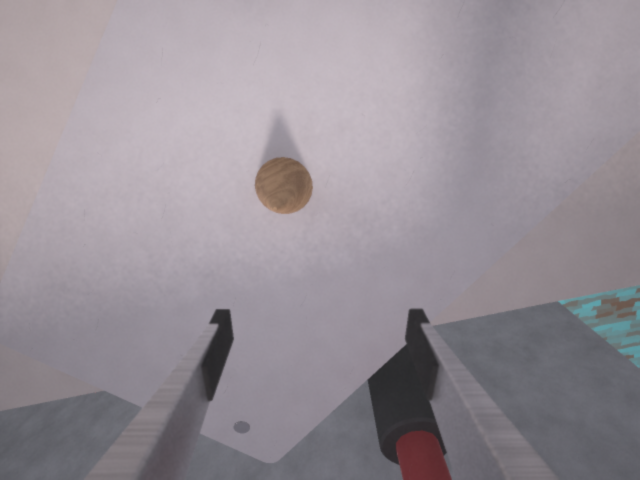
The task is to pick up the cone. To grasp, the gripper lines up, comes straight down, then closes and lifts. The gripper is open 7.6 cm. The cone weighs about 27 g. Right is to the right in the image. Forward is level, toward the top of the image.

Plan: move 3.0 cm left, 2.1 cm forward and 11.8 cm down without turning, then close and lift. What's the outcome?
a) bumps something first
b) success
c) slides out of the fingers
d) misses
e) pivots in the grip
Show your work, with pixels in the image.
Open fingertips: (227, 200) and (329, 200)
Their height above the table: 4.2 cm
Way in: clear.
The fingers overlap it by 2.2 cm from their tips.
Width at the pads: 1.8 cm
Once gripped, the pads press on it about 20° from head-on.
Weight: about 27 g
Center of mass: (281, 191), 0.0 cm horizontally from the middle of where it's gripped
The pads can hold that.
Answer: b
